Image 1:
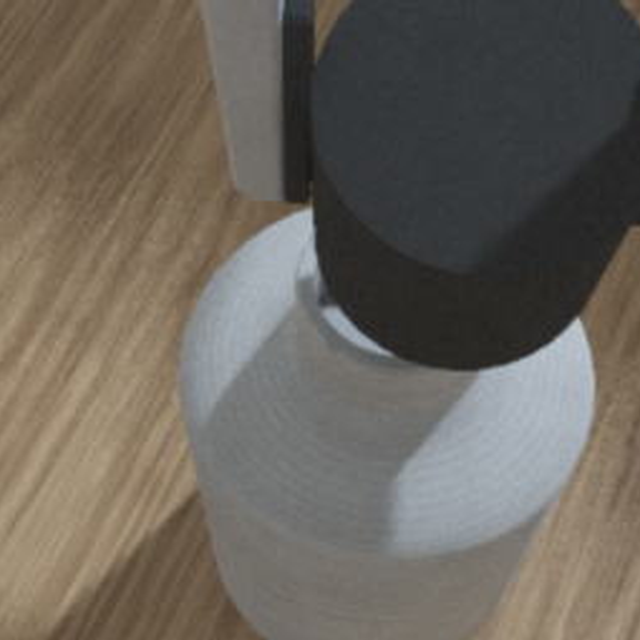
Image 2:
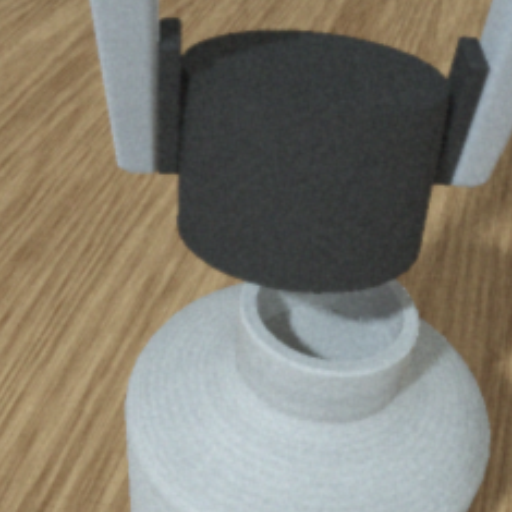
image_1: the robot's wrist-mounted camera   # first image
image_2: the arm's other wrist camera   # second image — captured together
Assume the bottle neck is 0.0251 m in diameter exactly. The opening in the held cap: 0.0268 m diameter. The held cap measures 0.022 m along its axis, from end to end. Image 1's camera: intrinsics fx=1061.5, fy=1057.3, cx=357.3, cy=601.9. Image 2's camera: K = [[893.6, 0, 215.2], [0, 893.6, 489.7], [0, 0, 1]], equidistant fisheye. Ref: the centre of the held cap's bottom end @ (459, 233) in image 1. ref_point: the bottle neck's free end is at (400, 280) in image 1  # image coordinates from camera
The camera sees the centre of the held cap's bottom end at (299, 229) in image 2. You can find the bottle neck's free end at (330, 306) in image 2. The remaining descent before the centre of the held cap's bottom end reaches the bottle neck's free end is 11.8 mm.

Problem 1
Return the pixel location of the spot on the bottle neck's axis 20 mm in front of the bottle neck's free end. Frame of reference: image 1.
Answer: (416, 161)

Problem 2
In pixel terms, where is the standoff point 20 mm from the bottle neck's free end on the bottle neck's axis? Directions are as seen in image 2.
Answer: (352, 189)

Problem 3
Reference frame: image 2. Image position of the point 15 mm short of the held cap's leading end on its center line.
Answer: (310, 122)

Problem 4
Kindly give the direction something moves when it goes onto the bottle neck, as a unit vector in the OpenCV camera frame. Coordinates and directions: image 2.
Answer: [-0.04, 0.57, 0.82]

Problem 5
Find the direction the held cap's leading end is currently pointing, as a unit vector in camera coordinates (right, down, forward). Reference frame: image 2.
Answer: [-0.04, 0.70, 0.71]

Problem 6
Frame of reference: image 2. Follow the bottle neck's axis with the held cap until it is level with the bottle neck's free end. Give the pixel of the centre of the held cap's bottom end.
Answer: (289, 295)

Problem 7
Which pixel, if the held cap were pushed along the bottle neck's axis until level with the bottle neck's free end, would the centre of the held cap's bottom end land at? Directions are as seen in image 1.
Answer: (445, 297)

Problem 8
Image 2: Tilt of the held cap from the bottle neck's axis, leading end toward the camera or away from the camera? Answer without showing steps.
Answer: toward

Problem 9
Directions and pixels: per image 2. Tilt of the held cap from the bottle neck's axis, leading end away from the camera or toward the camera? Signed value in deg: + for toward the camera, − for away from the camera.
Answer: 10

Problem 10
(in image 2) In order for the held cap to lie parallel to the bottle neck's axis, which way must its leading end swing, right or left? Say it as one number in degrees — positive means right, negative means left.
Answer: -2

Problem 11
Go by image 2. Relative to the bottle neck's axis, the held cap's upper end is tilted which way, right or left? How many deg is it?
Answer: 2° left

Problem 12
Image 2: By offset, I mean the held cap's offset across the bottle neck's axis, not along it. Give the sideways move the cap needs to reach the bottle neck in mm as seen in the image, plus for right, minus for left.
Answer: +5.8 mm

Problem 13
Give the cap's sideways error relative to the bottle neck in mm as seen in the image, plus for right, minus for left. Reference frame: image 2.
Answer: -5.8 mm

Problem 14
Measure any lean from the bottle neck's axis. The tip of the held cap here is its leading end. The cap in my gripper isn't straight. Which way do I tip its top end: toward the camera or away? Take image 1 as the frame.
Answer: Away from the camera.

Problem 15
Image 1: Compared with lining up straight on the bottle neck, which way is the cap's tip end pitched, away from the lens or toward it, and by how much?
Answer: Away from the lens, 10°
